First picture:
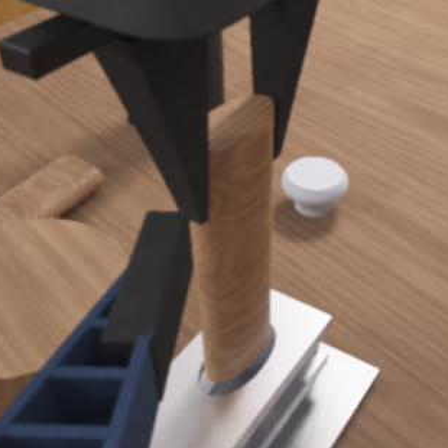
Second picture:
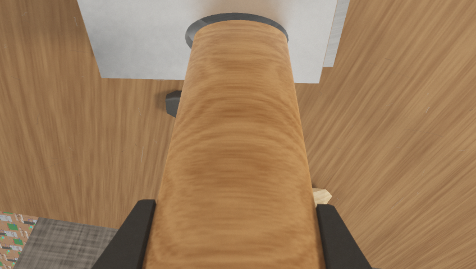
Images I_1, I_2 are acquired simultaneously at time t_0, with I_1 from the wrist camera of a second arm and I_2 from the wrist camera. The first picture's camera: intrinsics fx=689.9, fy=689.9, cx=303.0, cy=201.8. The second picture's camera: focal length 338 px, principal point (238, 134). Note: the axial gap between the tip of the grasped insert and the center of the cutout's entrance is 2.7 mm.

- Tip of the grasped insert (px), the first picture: (238, 347)
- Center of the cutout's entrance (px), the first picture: (238, 355)
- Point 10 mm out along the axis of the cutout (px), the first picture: (238, 338)
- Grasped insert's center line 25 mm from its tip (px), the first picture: (237, 300)
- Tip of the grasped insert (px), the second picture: (240, 40)
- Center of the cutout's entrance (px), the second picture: (236, 39)
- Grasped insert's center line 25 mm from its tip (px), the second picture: (239, 78)
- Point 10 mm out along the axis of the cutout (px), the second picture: (236, 52)
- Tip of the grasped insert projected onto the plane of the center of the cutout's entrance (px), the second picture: (240, 37)
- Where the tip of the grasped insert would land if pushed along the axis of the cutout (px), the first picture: (238, 352)
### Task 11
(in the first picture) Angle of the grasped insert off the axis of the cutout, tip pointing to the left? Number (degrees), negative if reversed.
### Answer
0
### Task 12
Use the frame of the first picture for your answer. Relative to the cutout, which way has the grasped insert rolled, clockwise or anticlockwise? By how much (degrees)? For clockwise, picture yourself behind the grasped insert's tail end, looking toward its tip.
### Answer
0 deg
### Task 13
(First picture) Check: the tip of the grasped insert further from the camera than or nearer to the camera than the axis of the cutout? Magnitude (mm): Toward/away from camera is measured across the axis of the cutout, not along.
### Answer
1.7 mm further
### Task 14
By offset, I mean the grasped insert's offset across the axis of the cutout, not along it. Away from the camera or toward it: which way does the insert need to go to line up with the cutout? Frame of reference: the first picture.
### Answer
toward
